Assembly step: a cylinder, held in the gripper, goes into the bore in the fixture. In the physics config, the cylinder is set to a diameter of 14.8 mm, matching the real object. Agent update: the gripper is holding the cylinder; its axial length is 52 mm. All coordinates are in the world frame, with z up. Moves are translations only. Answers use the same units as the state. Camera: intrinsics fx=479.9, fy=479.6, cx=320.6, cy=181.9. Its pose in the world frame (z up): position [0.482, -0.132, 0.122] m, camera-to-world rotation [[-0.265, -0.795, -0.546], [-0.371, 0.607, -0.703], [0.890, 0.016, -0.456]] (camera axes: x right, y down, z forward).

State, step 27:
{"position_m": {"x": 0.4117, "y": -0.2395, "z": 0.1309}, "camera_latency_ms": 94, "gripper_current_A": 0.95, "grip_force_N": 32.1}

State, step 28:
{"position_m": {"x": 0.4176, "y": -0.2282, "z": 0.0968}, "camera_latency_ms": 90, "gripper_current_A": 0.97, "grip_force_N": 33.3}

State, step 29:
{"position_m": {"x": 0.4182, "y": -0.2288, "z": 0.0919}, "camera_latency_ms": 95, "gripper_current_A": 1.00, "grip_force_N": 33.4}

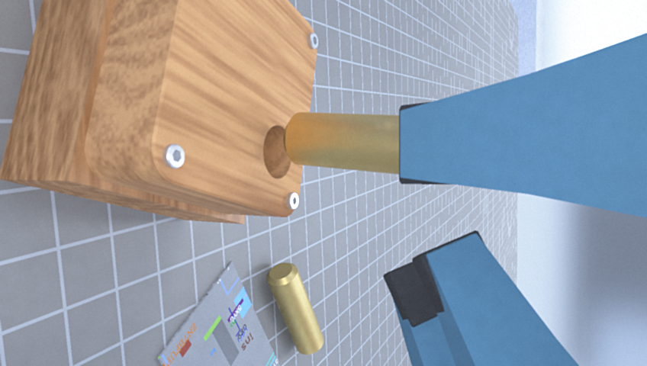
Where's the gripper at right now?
{"x": 0.4182, "y": -0.2288, "z": 0.0919}
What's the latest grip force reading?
33.4 N
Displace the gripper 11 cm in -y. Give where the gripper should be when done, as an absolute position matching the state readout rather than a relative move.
{"x": 0.4182, "y": -0.3388, "z": 0.0919}
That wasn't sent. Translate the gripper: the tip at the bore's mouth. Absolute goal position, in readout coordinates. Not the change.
{"x": 0.4145, "y": -0.2274, "z": 0.0859}
